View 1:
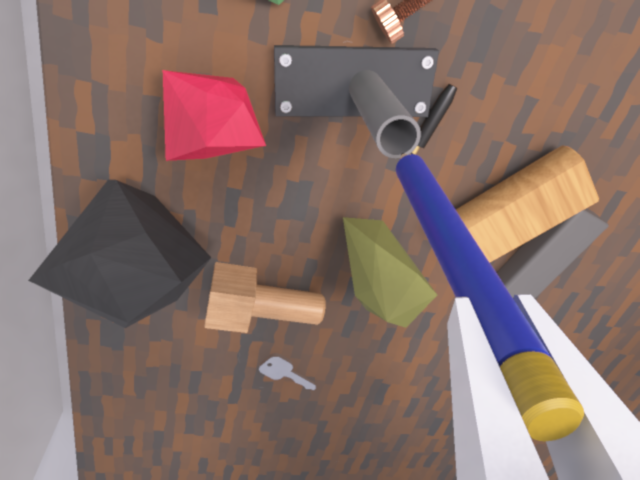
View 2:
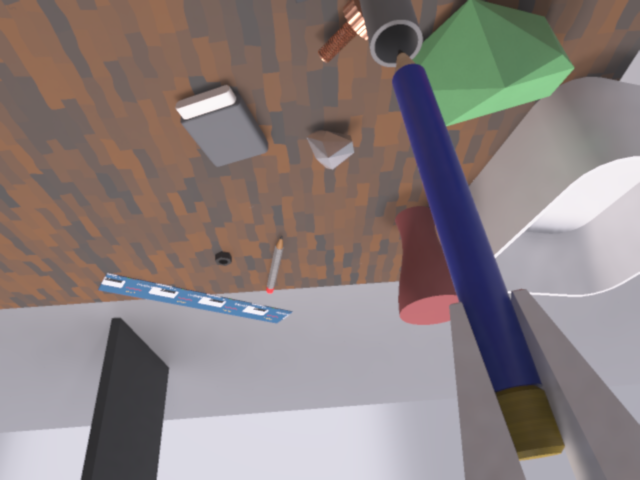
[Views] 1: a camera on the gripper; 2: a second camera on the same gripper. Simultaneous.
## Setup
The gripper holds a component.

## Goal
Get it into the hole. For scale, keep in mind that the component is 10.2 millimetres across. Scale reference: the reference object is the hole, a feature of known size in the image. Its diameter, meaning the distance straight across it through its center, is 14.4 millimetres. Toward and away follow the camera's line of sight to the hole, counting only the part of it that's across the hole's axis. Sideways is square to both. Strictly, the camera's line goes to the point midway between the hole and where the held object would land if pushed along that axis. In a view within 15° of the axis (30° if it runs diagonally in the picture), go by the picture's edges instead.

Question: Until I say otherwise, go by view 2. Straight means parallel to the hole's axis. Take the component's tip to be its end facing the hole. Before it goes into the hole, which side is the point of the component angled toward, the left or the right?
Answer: It's angled toward the left.
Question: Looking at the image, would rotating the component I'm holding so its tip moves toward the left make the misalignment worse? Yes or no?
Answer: Yes
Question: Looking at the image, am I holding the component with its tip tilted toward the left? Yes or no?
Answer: Yes
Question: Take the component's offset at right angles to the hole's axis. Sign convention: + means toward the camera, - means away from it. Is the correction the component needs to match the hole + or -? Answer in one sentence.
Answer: The correction is -.
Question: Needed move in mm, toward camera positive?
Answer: -3 mm
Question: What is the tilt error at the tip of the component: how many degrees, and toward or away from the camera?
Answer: 2° toward the camera
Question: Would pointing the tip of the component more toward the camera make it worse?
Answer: Yes
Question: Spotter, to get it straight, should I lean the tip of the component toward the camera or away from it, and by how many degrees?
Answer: Away from the camera, 2°
